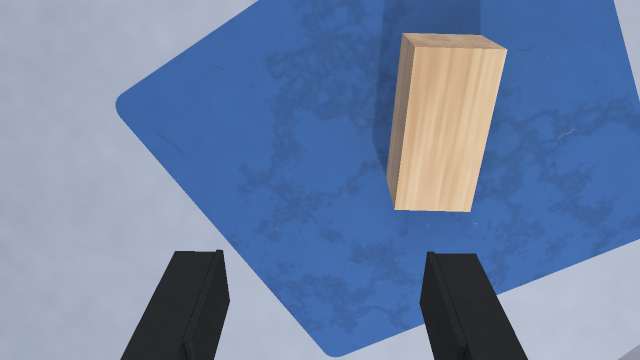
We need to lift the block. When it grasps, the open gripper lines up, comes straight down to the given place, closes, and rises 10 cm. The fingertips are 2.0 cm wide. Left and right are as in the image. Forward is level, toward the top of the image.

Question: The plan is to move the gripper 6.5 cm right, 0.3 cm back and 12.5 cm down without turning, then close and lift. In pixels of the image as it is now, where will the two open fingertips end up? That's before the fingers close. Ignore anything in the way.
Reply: (388, 131) and (493, 132)

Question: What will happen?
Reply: It's held firmly, and lifts cleanly.
